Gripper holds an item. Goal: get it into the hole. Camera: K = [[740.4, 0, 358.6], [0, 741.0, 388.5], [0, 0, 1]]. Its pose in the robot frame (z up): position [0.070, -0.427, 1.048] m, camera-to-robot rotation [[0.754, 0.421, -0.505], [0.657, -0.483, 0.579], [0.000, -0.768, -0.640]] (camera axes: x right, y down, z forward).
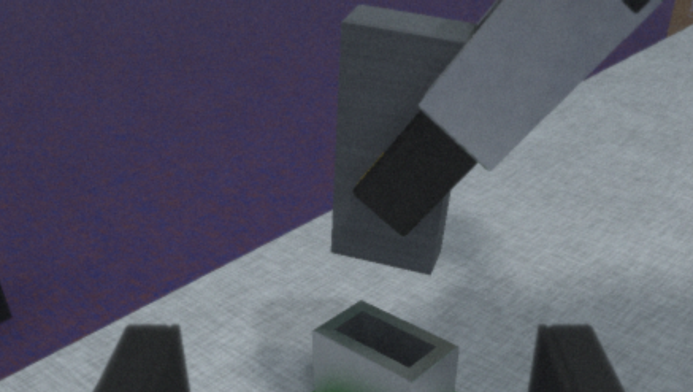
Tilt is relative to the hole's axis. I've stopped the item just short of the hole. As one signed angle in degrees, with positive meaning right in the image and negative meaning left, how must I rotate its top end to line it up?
-4°
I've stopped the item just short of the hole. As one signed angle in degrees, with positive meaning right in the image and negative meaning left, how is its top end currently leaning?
4°
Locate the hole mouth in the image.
(384, 337)
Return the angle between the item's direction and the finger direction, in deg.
33
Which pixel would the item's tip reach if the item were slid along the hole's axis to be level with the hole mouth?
(383, 338)
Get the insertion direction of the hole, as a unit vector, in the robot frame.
[0.00, 0.00, -1.00]
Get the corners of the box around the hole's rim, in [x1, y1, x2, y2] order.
[333, 310, 436, 368]
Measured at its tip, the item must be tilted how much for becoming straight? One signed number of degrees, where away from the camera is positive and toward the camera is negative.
-4°
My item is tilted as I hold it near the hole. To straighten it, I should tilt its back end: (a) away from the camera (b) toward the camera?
a
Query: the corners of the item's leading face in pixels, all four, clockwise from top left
(345, 232), (438, 253), (429, 275), (333, 253)
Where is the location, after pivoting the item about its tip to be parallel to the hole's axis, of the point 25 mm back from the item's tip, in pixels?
(388, 184)
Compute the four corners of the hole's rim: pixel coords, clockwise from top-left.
(333, 329), (362, 310), (436, 346), (408, 368)
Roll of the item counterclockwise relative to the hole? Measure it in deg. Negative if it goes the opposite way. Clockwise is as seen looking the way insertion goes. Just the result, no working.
24
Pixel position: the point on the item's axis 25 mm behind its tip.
(393, 186)
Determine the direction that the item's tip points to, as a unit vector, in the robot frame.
[-0.09, 0.01, -1.00]
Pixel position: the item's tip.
(386, 253)
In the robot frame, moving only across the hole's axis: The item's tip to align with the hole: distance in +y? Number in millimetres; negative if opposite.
0
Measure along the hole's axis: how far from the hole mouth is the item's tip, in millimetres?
36 mm
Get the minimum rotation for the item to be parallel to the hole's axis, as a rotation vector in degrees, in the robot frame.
[0, -5, 0]
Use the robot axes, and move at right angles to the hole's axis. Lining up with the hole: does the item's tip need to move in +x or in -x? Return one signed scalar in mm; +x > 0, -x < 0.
0
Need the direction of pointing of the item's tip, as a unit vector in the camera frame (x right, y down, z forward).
[-0.07, 0.72, 0.69]
